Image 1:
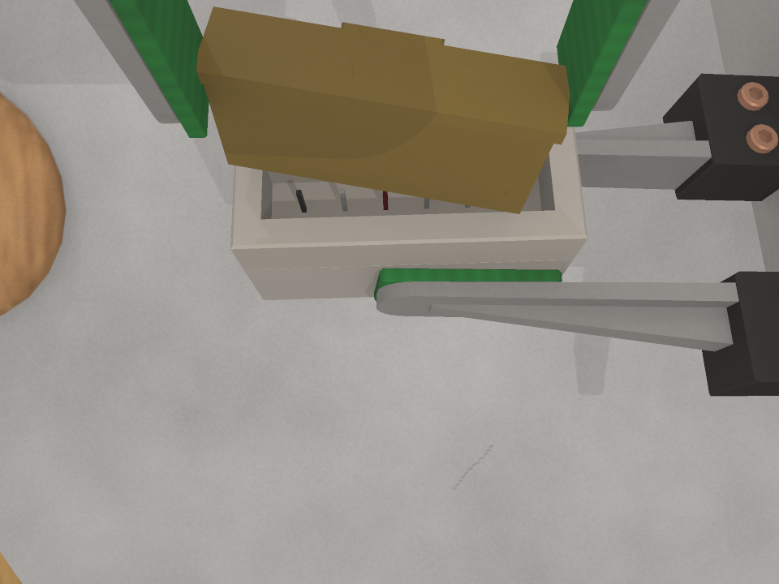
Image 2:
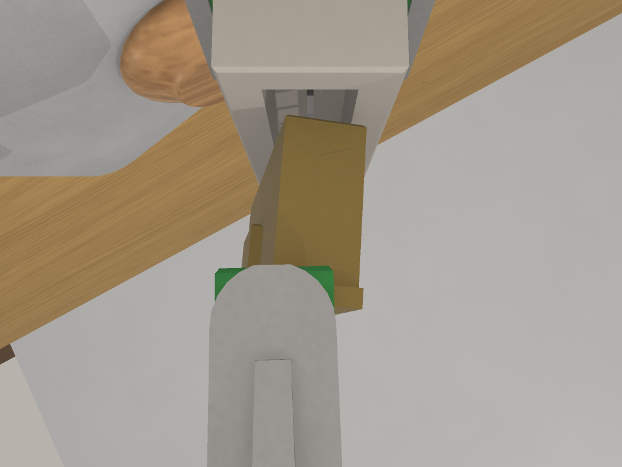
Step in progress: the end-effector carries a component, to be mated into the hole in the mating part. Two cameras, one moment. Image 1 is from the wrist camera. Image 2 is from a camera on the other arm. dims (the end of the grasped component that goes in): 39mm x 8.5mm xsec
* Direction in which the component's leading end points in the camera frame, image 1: [-0.05, 0.37, 0.93]
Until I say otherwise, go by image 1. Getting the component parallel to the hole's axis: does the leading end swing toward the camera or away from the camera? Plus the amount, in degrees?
Away, 4 degrees
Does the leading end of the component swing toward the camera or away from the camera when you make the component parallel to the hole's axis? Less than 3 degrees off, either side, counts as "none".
Away
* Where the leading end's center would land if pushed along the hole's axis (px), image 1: (379, 171)
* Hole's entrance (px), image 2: (310, 150)
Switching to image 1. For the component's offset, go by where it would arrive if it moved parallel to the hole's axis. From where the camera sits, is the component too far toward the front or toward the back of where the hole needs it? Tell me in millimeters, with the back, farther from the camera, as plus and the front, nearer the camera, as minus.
+2.0 mm
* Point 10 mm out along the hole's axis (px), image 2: (310, 226)
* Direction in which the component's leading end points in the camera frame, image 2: [0.07, -0.98, 0.21]
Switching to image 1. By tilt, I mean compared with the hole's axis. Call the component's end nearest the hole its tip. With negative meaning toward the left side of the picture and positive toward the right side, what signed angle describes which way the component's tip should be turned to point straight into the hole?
+4°
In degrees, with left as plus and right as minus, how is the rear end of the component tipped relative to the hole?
-4°
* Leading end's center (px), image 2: (295, 175)
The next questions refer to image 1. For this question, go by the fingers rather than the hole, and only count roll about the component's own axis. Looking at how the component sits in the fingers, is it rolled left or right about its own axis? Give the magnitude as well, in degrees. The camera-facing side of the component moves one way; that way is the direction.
Left, 11 degrees
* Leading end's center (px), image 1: (378, 163)
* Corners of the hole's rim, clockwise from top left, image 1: (262, 158), (548, 149), (555, 210), (260, 219)
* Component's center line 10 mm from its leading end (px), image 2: (289, 247)
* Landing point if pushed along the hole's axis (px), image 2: (295, 158)
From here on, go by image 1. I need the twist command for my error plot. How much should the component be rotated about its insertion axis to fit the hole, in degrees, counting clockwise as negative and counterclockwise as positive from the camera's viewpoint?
11°
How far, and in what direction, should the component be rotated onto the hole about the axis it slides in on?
11 degrees counterclockwise
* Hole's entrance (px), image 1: (406, 184)
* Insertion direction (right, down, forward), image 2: [0.00, -0.99, 0.14]
